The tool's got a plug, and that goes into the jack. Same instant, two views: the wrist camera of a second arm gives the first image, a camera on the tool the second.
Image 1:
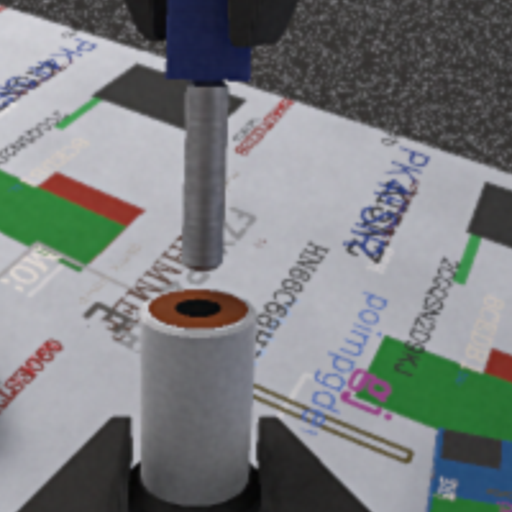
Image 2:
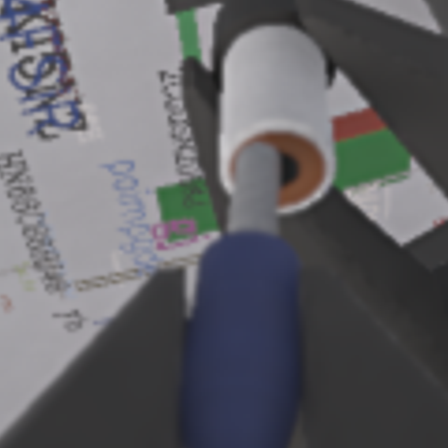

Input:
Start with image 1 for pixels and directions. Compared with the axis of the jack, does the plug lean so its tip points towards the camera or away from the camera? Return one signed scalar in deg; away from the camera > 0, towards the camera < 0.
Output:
-6
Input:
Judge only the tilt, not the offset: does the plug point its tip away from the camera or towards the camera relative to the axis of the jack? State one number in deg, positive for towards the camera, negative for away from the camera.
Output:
6
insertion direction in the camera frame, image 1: [-0.01, 0.99, 0.15]
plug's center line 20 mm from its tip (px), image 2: x=248, y=286
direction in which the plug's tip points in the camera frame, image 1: [-0.03, 1.00, 0.05]
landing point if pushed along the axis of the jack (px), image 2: x=258, y=142
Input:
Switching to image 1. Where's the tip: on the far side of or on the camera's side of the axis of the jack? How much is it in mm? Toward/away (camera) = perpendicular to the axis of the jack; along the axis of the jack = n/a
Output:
3.7 mm to the far side
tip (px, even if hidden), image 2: x=258, y=158
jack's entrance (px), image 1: x=198, y=308
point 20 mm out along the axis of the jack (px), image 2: x=282, y=311
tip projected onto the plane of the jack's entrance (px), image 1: x=201, y=293
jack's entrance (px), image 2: x=277, y=170
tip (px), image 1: x=201, y=267
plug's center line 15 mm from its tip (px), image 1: x=206, y=111
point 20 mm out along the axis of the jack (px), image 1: x=201, y=94
